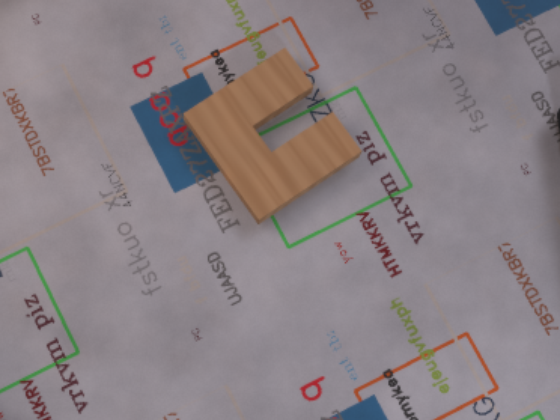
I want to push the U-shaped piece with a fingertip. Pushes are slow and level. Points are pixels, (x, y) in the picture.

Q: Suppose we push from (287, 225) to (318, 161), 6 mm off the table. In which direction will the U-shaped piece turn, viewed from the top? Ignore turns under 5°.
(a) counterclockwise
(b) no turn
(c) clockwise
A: a

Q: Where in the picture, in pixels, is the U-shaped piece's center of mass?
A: (268, 137)

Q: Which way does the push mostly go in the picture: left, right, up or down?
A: up
